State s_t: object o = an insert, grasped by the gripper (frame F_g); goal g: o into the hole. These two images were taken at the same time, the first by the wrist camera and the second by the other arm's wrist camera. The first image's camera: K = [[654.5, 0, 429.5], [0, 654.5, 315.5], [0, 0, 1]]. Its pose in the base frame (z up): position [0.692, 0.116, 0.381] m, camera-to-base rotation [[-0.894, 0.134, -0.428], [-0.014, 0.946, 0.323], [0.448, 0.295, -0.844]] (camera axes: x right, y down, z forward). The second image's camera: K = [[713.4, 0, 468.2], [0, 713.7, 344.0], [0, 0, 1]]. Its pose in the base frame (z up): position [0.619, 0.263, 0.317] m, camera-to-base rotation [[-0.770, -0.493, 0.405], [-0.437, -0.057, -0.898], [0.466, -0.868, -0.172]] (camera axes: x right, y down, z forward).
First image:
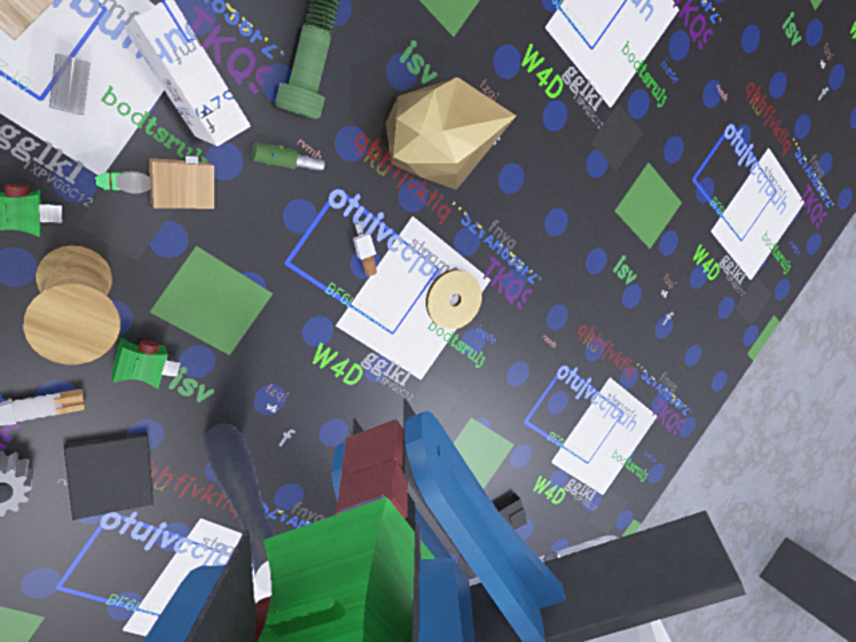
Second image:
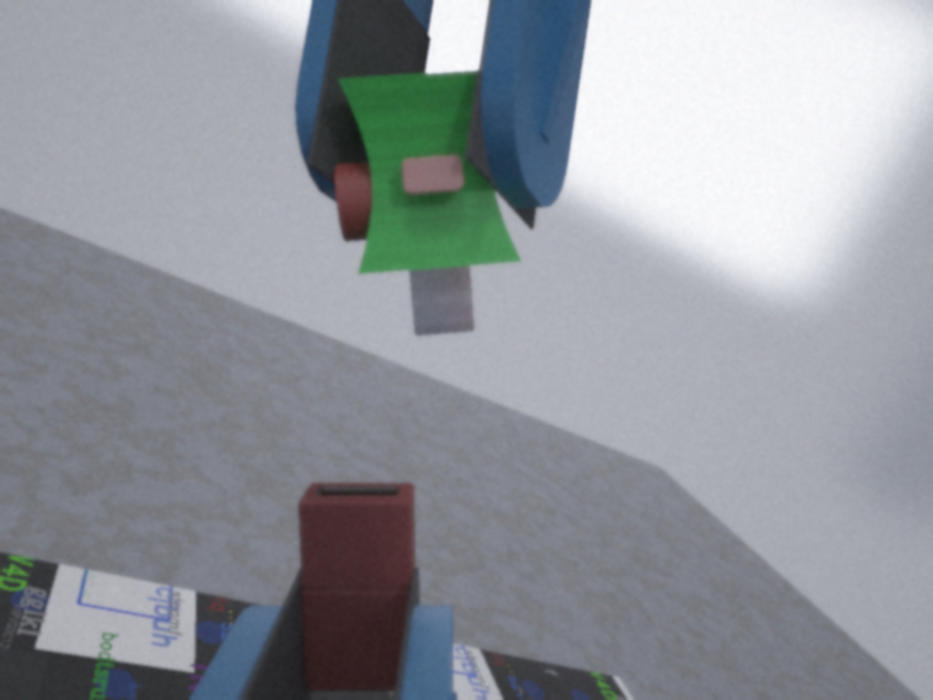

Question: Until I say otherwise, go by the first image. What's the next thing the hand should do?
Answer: Tilt the insert's rear end 4° right, pivoting on its tip. Roll it 3° clockwise, as seen from its rear end. Shift the insert 1.3 mm right and 20.4 mm away from the camera. Then slide it straight in.
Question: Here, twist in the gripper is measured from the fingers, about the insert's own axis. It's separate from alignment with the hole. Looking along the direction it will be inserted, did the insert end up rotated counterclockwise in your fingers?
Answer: Yes
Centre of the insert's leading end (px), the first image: (364, 505)
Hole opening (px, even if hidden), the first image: (371, 518)
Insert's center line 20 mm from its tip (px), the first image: (343, 625)
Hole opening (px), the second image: (358, 491)
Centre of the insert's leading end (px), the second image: (444, 333)
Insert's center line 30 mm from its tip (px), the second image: (426, 106)
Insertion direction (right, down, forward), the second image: [0.00, 0.99, 0.16]
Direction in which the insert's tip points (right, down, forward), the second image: [0.07, 0.98, 0.16]
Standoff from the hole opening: 15.9 mm
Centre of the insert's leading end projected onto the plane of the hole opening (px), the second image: (445, 444)
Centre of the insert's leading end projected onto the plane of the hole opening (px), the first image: (370, 437)
